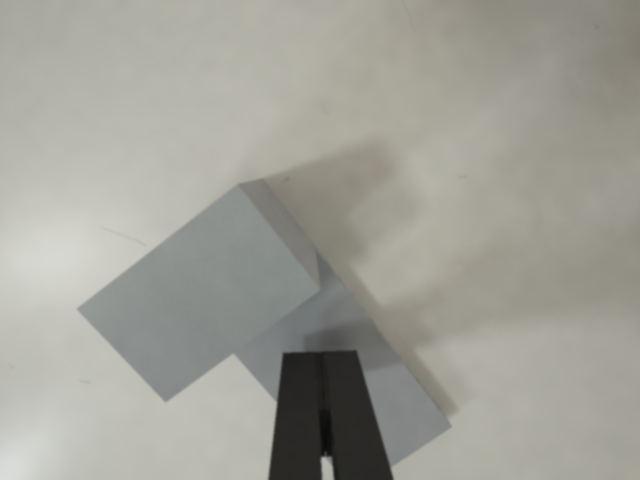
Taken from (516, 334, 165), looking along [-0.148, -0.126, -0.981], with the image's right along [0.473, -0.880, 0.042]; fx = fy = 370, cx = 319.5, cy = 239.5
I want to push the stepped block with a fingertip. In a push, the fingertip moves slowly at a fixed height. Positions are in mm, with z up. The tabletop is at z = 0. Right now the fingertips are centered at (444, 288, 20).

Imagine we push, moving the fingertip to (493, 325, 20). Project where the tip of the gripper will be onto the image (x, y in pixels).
(295, 232)

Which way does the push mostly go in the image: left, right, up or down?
up

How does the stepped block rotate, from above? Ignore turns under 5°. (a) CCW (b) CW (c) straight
a
